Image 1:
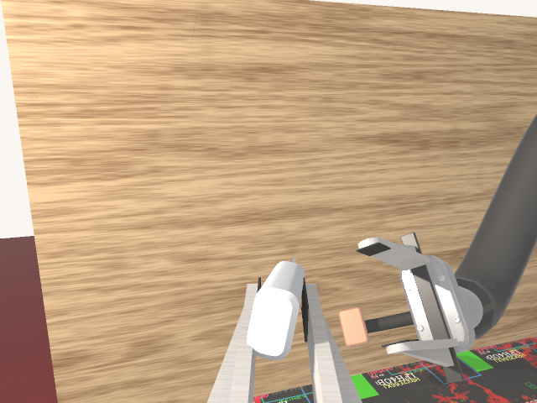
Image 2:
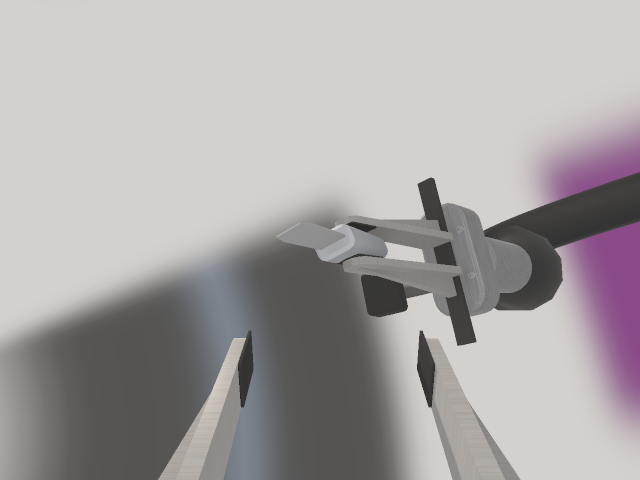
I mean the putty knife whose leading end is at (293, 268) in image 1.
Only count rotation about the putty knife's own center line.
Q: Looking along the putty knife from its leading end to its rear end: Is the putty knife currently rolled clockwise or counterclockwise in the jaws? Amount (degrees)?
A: counterclockwise, 12 degrees
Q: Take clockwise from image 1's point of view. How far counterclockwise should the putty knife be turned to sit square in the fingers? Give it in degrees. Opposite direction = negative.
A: 12
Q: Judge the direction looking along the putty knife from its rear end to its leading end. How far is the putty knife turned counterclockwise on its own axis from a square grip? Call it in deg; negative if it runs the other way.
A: -12
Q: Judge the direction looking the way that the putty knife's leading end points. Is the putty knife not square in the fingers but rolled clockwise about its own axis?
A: yes
